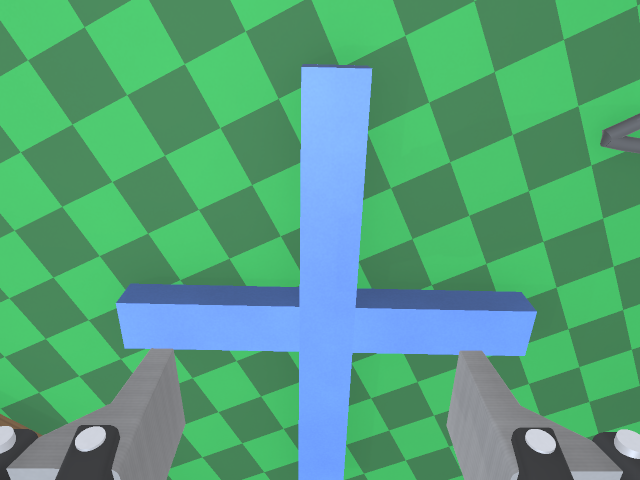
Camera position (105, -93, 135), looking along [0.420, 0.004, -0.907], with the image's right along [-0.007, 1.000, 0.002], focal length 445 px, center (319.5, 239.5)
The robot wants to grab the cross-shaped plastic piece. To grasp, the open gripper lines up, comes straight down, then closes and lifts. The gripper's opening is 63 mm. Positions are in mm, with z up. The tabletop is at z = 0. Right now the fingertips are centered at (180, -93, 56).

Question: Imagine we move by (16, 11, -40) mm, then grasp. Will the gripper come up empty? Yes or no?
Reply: Yes

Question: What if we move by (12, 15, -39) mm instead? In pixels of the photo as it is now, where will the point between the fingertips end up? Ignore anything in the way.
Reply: (364, 330)

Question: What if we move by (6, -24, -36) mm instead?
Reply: (239, 317)

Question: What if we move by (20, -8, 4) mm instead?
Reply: (283, 465)
